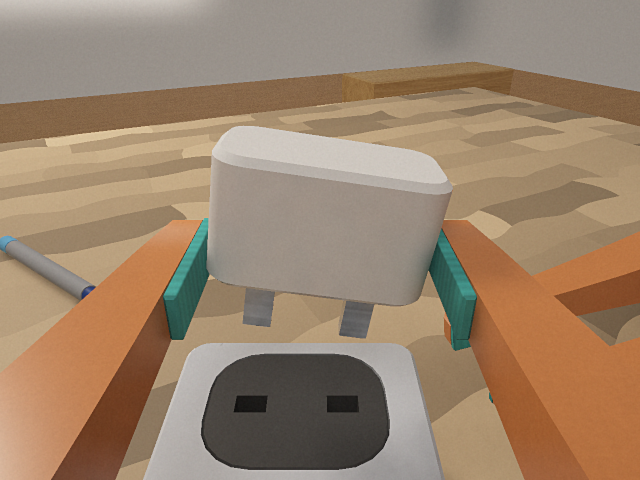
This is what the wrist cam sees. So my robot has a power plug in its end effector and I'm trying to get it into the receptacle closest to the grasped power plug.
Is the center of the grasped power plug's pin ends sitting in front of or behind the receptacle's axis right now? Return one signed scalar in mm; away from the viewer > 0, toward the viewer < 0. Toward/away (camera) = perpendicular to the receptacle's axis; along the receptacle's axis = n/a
+6
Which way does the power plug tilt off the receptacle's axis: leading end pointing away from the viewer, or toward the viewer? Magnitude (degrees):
0°
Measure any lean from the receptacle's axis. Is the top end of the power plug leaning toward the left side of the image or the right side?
Right side
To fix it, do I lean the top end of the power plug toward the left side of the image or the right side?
Left side
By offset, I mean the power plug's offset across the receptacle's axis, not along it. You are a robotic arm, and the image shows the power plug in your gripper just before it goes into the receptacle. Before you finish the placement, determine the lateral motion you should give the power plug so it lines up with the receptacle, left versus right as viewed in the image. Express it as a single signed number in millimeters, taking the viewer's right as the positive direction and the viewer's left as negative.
-2 mm
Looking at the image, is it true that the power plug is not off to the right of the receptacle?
No
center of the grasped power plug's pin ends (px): (304, 327)
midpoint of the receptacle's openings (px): (296, 403)
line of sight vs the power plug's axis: 52°
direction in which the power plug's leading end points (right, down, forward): [-0.15, 0.87, 0.46]
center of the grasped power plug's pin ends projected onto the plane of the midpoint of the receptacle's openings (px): (305, 386)
